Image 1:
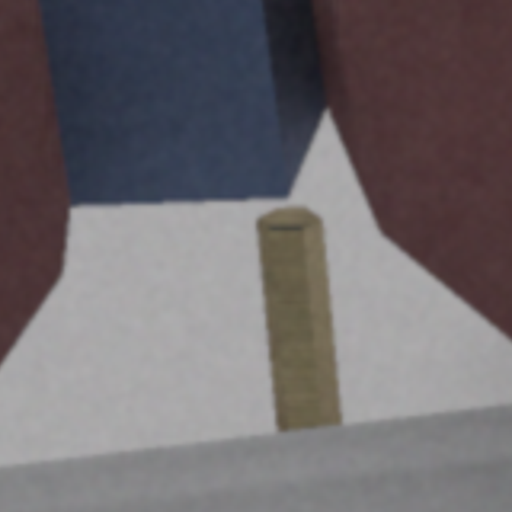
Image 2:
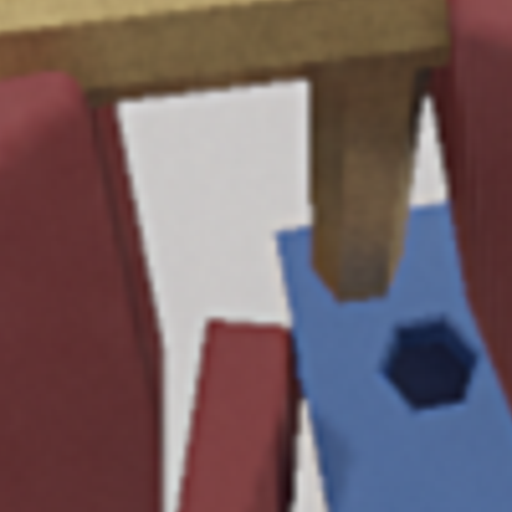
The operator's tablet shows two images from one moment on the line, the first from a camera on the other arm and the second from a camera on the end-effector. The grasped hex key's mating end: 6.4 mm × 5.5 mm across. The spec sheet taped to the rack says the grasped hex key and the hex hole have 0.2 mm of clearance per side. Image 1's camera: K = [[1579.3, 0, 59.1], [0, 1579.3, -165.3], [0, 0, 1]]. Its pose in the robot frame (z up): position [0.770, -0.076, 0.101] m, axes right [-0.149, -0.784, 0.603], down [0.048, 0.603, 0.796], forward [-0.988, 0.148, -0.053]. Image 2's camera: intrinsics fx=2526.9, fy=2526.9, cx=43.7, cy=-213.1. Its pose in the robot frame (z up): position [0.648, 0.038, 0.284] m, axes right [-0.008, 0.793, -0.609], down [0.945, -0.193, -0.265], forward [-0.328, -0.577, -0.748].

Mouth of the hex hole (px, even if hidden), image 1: (221, 131)
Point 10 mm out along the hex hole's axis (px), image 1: (236, 236)

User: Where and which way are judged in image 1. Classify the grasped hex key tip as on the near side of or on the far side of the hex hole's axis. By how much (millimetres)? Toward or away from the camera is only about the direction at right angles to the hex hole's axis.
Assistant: Far side, 4.5 mm

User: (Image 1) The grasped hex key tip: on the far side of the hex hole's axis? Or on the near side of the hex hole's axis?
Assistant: Far side
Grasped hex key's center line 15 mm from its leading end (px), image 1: (303, 368)
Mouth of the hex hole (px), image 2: (430, 364)
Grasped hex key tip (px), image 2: (355, 262)
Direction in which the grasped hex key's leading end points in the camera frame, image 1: [-0.11, -0.99, -0.10]
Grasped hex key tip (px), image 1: (288, 215)
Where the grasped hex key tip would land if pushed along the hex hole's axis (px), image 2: (359, 296)
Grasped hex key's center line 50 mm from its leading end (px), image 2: (371, 37)
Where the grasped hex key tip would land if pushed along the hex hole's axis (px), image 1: (273, 109)
